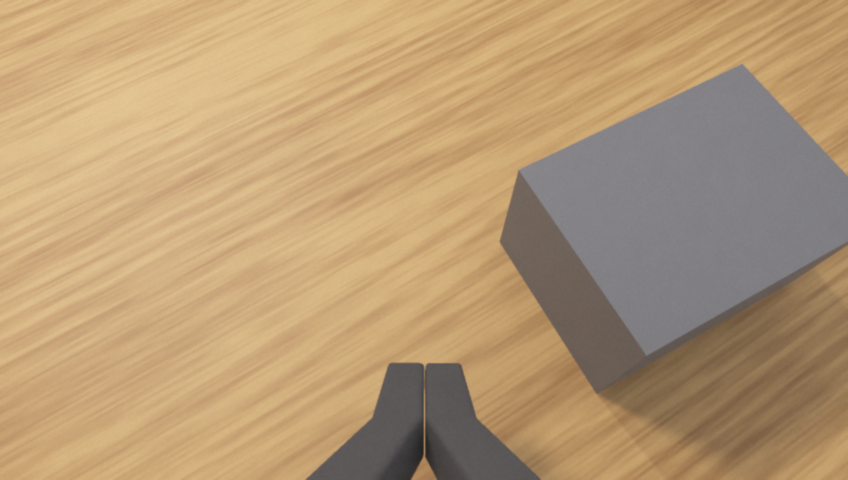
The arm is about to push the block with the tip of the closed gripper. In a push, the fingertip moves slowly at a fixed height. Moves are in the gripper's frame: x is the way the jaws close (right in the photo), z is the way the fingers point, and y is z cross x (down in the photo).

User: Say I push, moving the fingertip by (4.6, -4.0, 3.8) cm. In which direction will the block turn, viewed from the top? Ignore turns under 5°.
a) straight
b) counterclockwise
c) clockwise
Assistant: c

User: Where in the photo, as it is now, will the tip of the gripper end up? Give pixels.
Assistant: (602, 173)

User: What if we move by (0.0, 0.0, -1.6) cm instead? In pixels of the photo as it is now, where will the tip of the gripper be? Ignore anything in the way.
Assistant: (424, 425)

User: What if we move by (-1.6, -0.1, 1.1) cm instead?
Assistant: (358, 356)
